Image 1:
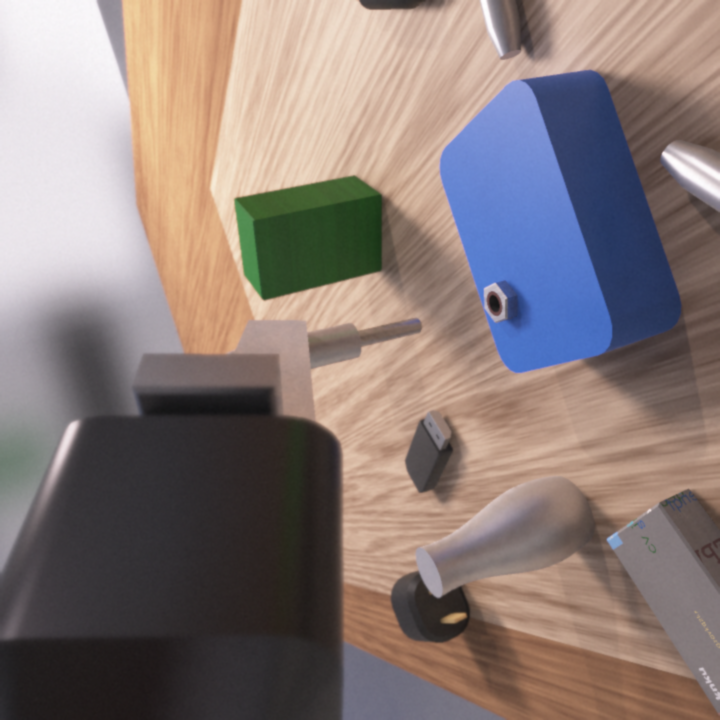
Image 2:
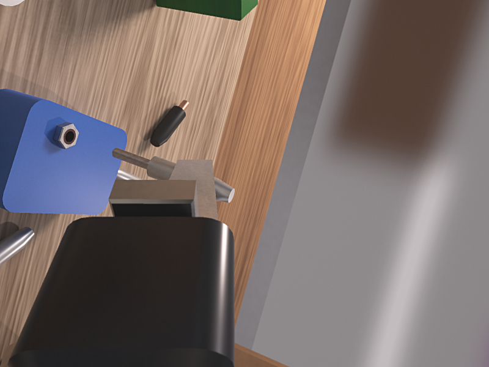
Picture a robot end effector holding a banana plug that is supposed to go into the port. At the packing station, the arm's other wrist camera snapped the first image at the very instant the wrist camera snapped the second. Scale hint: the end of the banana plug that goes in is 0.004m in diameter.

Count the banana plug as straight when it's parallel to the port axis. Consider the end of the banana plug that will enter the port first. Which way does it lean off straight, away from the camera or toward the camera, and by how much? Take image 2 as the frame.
Toward the camera, 3°
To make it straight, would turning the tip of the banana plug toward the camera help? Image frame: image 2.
No
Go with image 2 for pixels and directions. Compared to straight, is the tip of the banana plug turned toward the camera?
Yes
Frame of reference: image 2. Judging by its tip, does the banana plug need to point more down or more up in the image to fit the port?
down
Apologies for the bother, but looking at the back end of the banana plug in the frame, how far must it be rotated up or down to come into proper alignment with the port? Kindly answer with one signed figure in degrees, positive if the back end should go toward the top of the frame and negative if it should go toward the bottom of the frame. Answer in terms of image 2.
+3°
